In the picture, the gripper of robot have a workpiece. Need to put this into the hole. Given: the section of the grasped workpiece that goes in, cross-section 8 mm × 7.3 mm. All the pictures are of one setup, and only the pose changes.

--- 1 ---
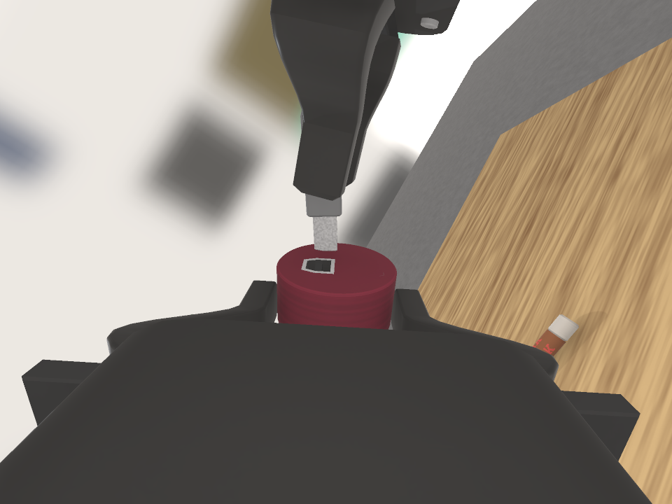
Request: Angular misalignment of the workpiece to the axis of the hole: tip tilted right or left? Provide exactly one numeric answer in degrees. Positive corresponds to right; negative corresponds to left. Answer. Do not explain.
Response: 4

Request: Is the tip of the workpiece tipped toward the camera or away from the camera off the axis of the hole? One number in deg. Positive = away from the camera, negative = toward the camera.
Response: 3

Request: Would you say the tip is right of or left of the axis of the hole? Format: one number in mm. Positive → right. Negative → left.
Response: 2
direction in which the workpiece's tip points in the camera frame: [0.02, 0.90, 0.44]
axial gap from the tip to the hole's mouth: 4 mm

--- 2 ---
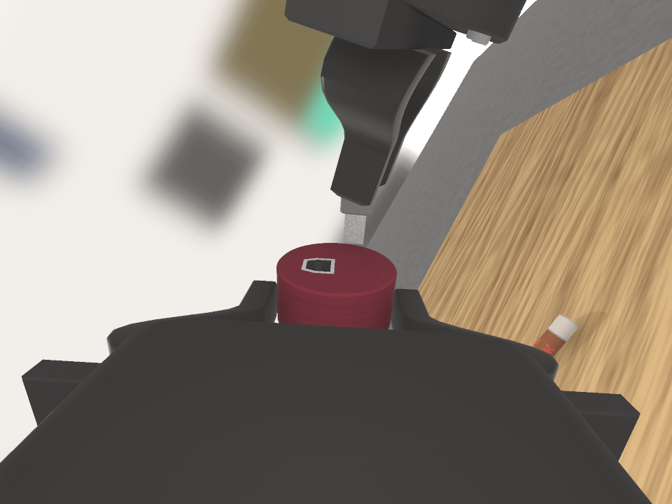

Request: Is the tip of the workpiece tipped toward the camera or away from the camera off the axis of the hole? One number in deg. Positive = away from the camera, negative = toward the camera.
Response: 8

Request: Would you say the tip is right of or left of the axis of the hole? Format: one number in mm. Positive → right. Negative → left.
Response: 11
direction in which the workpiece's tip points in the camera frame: [-0.05, 0.85, 0.52]
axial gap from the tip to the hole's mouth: 2 mm

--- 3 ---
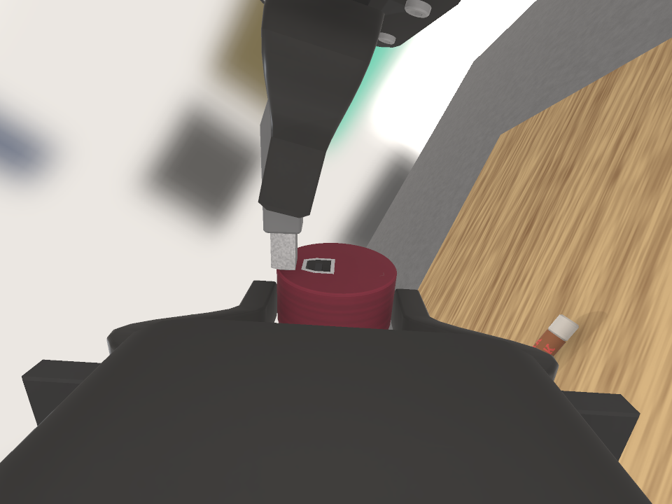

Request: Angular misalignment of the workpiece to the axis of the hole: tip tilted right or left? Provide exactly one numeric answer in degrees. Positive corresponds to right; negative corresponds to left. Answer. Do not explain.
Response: 0

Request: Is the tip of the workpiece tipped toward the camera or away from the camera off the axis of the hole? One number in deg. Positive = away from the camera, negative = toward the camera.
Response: 0

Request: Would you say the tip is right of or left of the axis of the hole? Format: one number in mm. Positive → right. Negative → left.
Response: -11
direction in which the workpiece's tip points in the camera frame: [-0.05, 0.92, 0.39]
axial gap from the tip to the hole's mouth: 1 mm

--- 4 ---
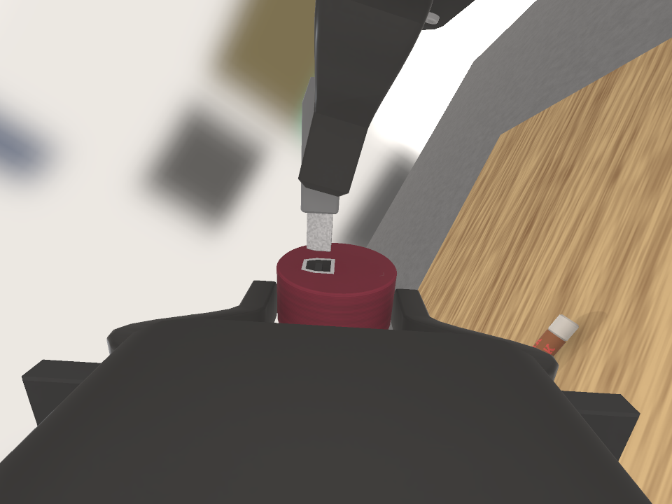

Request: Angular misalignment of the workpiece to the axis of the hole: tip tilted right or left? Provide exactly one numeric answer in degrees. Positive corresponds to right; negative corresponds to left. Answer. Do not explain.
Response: 0

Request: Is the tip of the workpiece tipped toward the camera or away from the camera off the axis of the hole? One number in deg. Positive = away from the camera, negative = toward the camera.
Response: 0

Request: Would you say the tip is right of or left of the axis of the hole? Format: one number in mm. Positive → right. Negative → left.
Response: 0
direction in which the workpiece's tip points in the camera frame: [-0.05, 0.92, 0.39]
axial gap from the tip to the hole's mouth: 6 mm

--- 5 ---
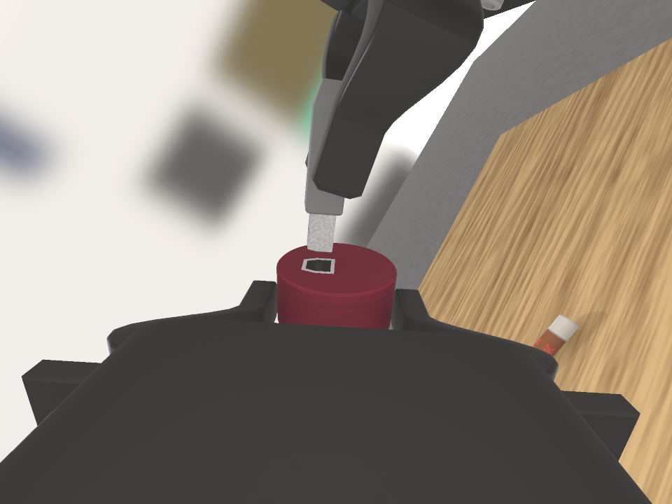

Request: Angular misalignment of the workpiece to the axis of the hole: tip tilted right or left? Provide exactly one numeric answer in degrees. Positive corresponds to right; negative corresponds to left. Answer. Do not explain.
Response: -4

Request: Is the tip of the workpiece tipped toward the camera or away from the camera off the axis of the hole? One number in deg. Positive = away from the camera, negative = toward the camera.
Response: 0

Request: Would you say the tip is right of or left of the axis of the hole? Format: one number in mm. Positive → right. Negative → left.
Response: 0
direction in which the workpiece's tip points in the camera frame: [-0.11, 0.91, 0.39]
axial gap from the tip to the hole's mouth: 6 mm

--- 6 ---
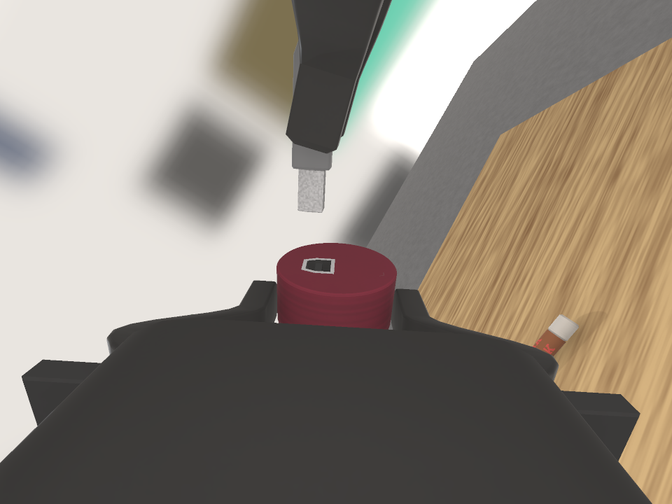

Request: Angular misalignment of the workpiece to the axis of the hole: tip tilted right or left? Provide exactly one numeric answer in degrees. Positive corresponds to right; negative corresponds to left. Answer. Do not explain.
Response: 0

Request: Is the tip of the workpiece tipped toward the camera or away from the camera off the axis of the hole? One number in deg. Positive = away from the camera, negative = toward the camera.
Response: -6

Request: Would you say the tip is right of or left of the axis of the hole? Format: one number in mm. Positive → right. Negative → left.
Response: -3
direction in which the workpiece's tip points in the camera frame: [-0.05, 0.96, 0.29]
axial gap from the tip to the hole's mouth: 17 mm

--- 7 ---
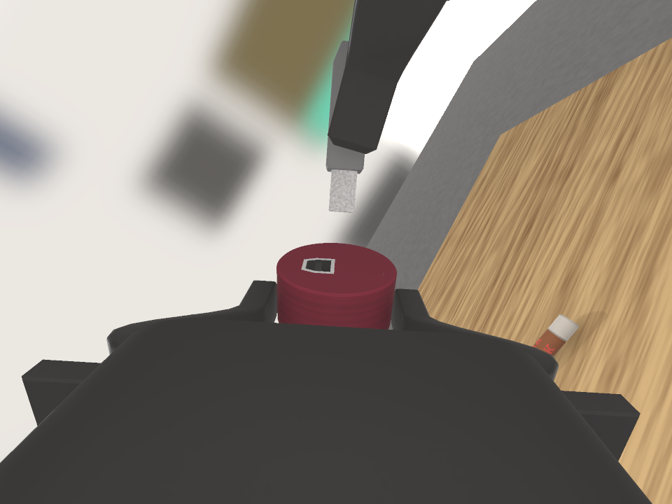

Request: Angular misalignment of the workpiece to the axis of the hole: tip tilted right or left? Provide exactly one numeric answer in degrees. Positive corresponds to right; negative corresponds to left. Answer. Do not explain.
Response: -1

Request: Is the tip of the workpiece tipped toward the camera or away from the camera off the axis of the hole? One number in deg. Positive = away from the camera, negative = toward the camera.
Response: -17

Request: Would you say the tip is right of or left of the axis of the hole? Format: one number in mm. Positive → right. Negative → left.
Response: 6
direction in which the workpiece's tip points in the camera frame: [-0.07, 0.99, 0.11]
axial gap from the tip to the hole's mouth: 17 mm

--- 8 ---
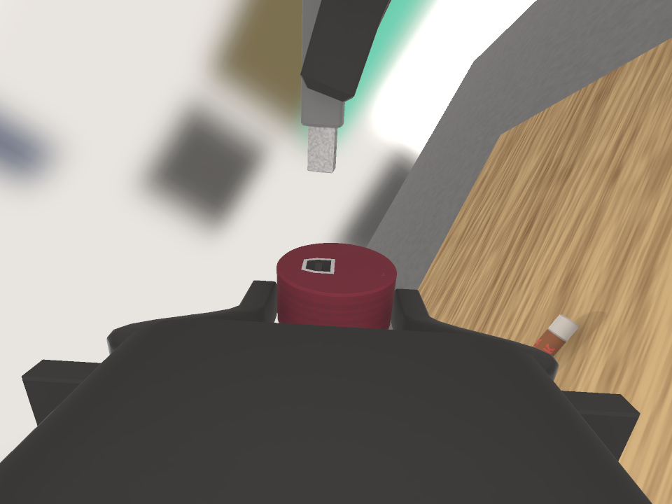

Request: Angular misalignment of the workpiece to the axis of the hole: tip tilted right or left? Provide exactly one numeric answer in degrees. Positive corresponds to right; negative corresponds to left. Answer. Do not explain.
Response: 0

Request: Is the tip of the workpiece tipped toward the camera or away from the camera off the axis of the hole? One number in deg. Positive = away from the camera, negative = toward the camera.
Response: 0

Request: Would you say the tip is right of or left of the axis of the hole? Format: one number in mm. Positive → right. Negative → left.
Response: 0
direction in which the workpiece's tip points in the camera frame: [-0.05, 0.92, 0.39]
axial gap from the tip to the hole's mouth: 29 mm
